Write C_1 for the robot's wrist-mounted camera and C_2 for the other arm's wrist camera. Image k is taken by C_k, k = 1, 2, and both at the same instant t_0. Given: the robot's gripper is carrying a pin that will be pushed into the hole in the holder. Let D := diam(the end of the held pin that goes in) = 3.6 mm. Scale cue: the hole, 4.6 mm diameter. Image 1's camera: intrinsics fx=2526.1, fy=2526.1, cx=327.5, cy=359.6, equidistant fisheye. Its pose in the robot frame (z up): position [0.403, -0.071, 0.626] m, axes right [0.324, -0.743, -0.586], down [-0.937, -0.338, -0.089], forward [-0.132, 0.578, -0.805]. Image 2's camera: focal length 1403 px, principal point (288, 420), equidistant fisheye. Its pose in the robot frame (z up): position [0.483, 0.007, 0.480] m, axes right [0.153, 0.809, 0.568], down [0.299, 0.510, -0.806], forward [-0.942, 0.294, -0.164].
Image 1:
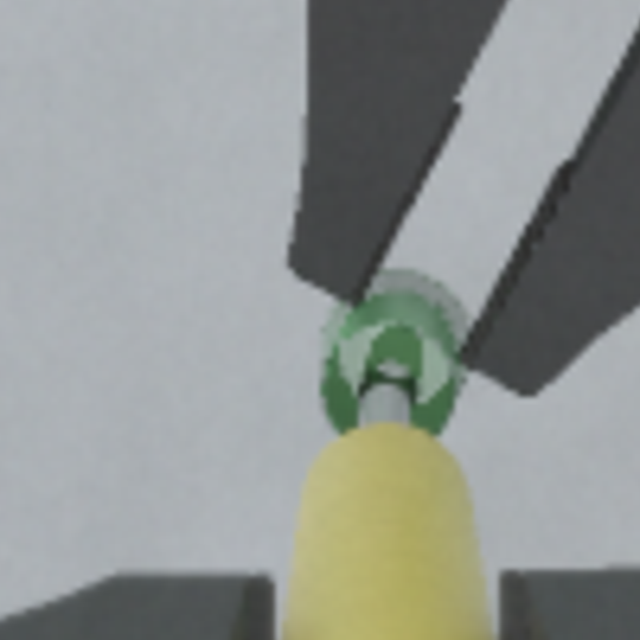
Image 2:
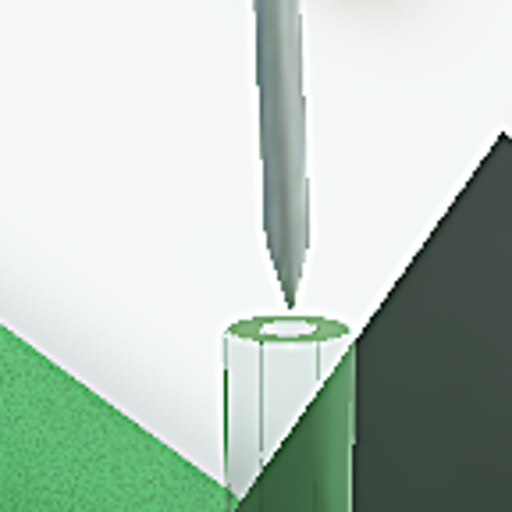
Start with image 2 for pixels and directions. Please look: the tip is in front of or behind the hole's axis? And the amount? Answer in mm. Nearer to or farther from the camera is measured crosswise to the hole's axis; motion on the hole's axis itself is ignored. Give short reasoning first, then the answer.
Tip at (290, 308), hole at (288, 328)
Gap along the axis ≈ 1.6 mm
Pushed straight in, it lands at (290, 327)
Its miss has a component of 0.7 px away from the viewer
Scale that way ≈ 3.03 px/mm
Offset = 0.7 / 3.03 = 0.2 mm
Answer: behind, 0.2 mm
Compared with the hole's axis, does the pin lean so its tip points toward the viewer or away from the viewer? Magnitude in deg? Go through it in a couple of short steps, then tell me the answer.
If it were straight, the pin would be seen about 77° from end-on
It's seen about 78° from end-on
Its tail end leans 78 - 77 = 1° away from the viewer, so its tip points toward the viewer
Answer: toward, 1°
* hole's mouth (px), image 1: (388, 391)
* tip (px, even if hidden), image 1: (384, 396)
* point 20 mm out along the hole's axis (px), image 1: (380, 430)
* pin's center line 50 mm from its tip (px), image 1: (386, 545)
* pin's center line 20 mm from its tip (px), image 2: (279, 53)
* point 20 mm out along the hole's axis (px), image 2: (288, 74)
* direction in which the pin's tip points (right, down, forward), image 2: [0.04, 0.96, 0.29]
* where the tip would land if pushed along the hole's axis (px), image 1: (385, 393)
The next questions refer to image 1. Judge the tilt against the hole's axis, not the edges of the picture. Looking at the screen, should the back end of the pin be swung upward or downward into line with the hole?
upward
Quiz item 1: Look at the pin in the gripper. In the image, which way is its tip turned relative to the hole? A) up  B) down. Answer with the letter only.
A
